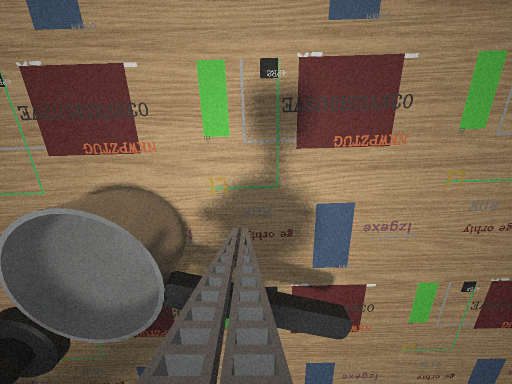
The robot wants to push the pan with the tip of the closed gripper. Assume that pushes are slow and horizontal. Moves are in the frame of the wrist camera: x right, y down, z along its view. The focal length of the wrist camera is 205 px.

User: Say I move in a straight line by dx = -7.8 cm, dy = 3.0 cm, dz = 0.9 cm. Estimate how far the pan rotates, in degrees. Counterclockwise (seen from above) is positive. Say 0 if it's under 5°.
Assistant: 0

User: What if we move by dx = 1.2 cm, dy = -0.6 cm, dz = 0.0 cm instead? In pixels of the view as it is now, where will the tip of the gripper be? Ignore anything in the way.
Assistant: (257, 222)

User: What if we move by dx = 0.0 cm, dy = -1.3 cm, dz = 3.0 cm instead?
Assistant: (242, 208)

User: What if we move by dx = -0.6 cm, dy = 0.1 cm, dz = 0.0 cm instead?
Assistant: (231, 232)

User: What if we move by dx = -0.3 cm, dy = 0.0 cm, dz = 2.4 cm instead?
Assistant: (238, 225)
